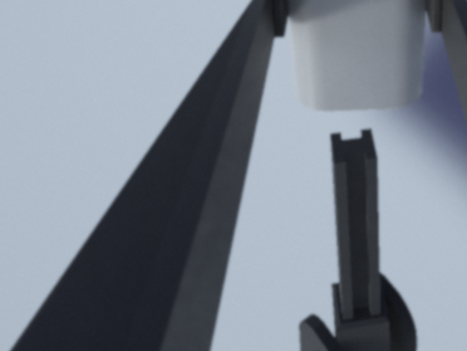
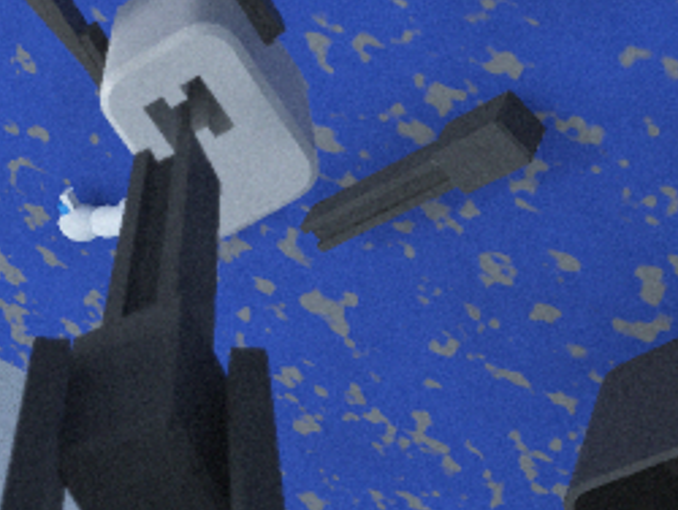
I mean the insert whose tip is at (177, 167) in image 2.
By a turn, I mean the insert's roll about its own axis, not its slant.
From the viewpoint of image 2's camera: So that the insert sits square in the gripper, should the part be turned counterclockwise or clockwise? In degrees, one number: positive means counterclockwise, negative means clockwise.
-29.2
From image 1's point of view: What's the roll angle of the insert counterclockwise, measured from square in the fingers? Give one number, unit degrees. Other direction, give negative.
-29.2
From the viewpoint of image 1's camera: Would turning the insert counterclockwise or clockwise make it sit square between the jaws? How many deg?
Counterclockwise, 29.2°
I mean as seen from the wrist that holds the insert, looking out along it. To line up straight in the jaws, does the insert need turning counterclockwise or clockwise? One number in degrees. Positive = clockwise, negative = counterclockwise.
29.2
